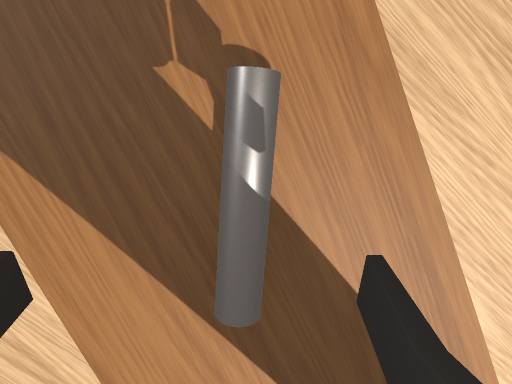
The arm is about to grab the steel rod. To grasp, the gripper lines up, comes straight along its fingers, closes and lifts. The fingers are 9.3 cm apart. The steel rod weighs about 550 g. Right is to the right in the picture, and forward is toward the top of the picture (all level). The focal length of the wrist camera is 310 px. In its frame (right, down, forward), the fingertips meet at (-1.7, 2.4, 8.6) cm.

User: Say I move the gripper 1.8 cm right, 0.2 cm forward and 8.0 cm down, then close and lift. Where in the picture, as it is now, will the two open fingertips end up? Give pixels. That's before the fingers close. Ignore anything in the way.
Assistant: (169, 200) and (345, 202)

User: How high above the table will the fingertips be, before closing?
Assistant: 1.4 cm

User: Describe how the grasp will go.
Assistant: It's held firmly, and lifts cleanly.
